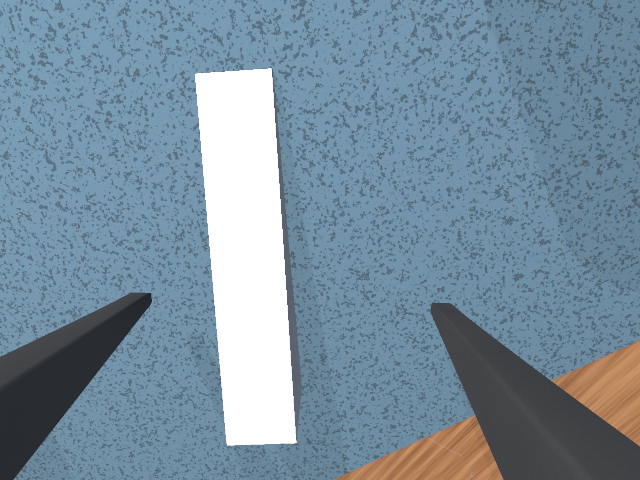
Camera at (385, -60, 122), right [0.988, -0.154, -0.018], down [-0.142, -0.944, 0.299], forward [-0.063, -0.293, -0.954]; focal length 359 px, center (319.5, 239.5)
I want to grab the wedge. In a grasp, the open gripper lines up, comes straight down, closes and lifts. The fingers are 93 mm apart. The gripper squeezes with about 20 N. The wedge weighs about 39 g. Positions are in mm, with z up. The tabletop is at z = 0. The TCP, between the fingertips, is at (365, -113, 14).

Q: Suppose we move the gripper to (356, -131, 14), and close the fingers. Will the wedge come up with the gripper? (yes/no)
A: yes
